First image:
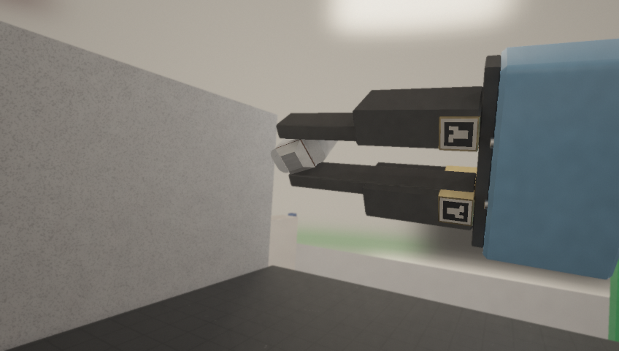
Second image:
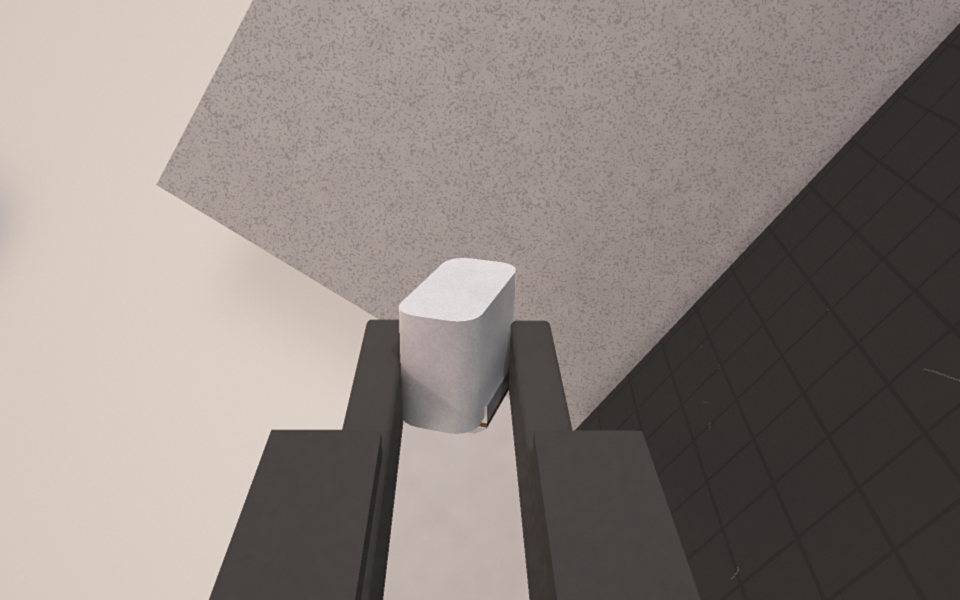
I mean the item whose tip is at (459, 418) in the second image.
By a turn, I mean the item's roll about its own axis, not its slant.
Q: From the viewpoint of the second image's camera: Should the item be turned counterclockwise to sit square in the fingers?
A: yes

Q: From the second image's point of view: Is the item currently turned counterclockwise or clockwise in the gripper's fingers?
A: clockwise

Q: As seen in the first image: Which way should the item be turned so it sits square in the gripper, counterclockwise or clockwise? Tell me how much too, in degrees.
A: clockwise, 19 degrees
